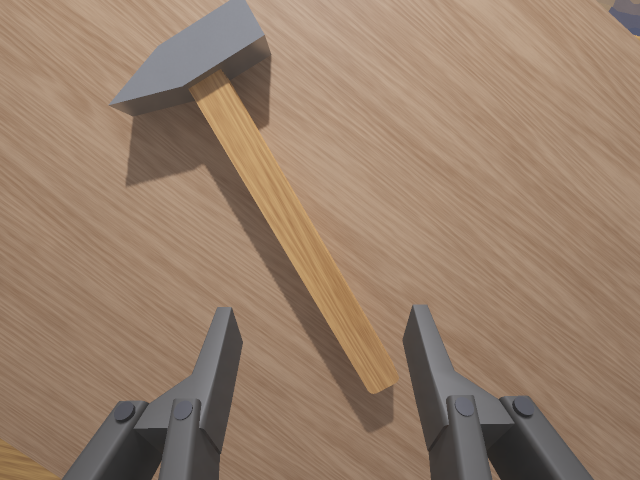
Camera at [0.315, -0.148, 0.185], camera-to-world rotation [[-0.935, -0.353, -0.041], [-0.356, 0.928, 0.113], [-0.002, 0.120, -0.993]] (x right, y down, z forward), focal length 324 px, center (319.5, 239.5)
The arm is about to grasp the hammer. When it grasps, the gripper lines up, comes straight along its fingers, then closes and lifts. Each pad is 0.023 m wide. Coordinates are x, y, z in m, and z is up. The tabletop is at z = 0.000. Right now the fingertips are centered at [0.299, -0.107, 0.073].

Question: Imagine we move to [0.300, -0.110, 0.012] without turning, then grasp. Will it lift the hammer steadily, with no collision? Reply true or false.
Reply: false

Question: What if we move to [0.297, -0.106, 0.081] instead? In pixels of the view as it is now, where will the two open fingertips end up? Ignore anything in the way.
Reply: [236, 339] and [417, 337]

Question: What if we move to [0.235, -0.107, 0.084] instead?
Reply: [410, 404] and [593, 402]
